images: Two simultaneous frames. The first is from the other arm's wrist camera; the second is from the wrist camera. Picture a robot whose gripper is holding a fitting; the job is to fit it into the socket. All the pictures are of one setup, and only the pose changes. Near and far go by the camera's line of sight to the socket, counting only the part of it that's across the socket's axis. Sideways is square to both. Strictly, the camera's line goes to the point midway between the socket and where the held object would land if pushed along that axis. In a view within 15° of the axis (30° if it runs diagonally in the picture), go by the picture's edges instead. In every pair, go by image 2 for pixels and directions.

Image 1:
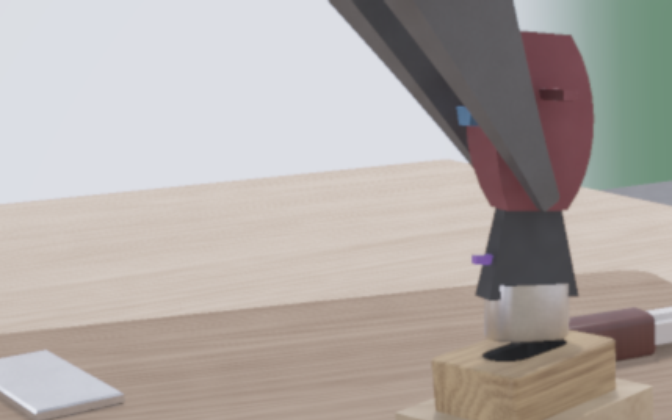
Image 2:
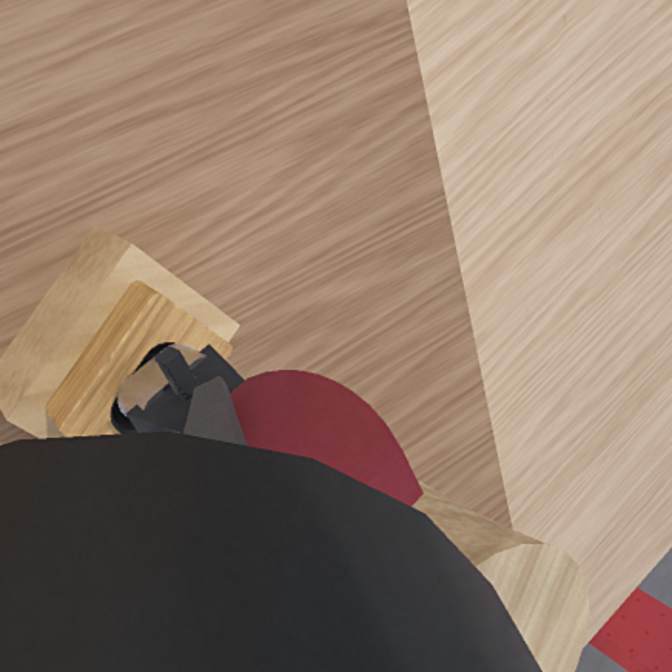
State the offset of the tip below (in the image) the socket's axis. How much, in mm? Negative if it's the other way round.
-2.2

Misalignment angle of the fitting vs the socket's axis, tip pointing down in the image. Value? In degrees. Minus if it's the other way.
+6
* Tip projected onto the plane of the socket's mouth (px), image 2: (152, 376)

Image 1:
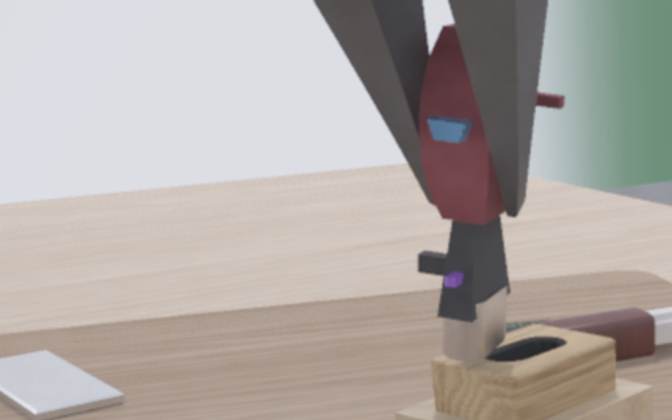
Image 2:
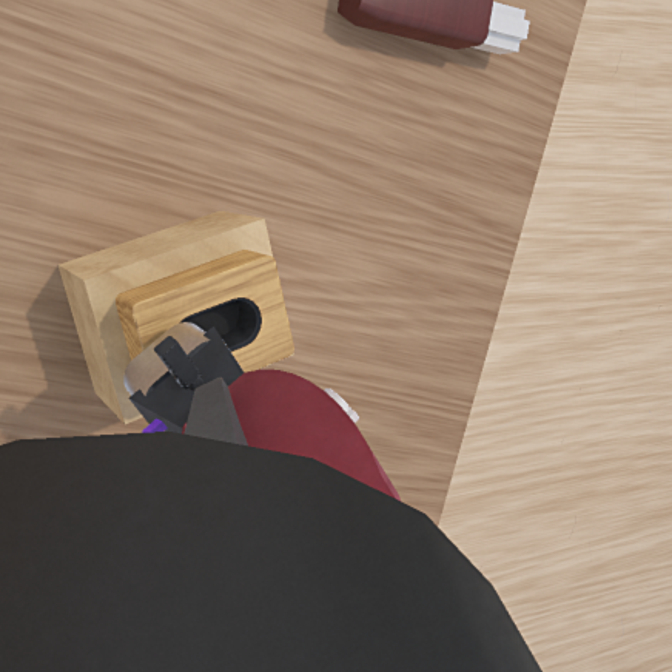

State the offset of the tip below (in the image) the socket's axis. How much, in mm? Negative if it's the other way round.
+10.9

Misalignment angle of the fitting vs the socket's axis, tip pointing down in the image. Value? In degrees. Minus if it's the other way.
-4
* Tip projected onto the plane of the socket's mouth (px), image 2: (155, 353)

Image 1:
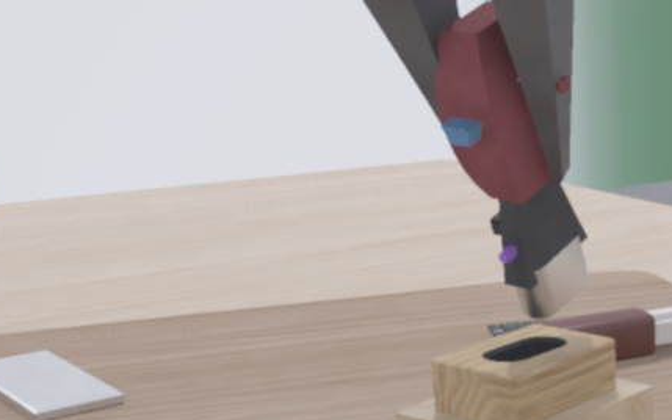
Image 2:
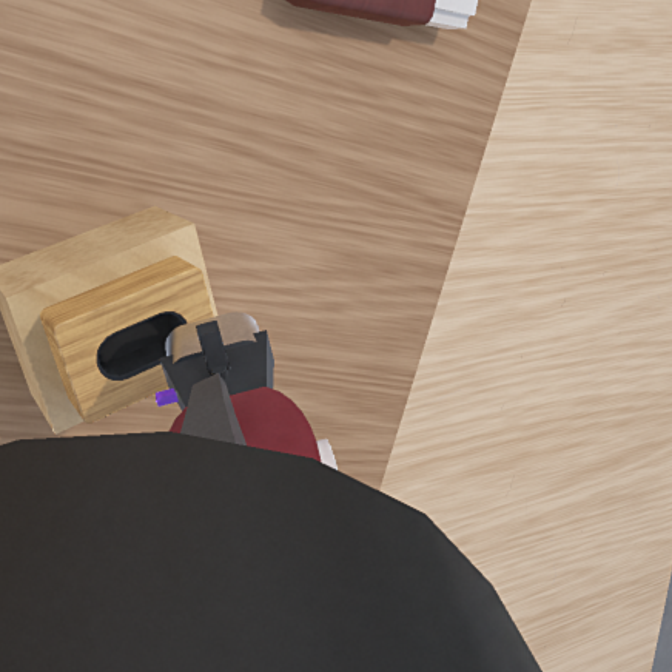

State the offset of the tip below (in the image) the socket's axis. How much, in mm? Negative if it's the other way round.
-10.6

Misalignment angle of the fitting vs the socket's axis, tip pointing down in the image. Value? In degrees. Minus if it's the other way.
-20
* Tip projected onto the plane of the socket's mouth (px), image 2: (191, 322)

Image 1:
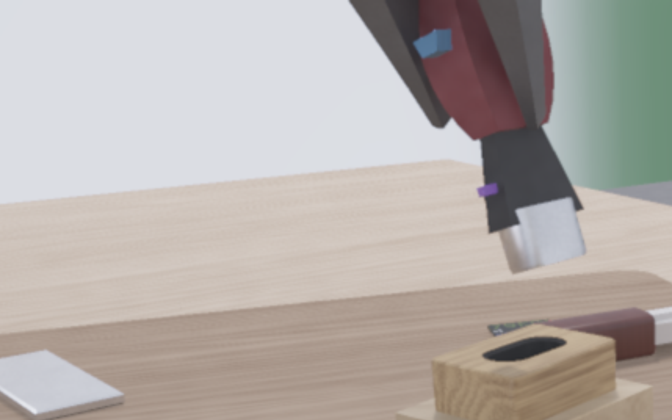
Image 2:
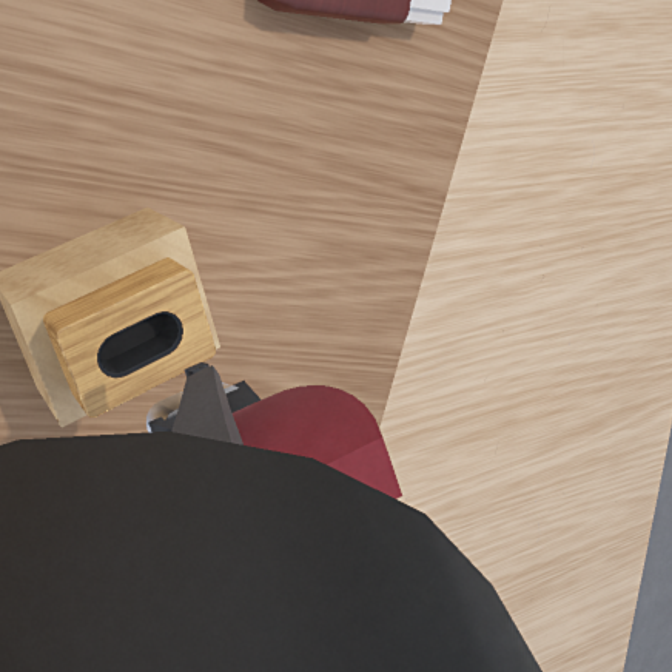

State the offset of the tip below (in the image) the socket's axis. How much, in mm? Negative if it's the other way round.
+3.1

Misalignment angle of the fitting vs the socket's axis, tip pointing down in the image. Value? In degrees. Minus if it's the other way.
+7
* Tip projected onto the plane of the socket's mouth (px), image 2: (151, 373)

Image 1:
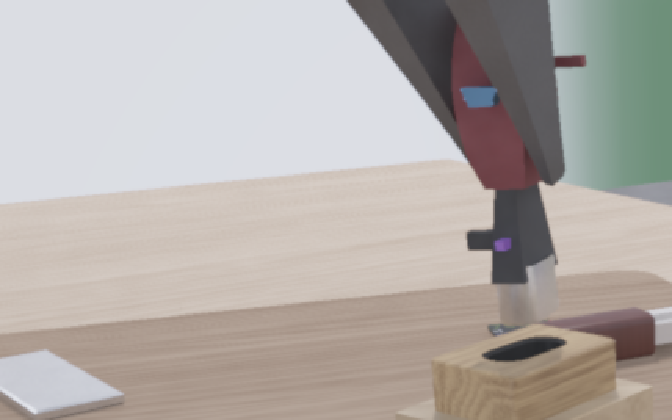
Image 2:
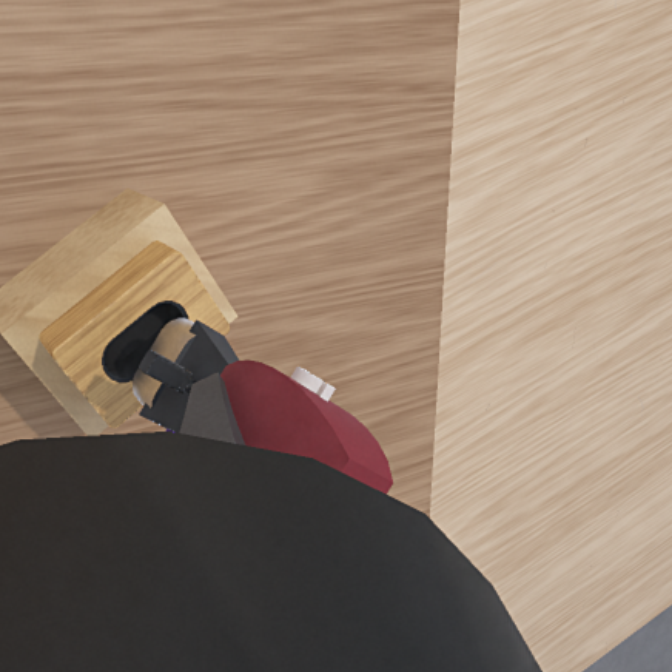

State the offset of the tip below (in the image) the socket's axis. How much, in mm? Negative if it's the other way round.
+0.2

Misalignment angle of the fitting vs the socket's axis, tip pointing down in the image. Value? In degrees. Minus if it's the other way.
0
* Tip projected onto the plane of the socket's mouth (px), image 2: (150, 347)
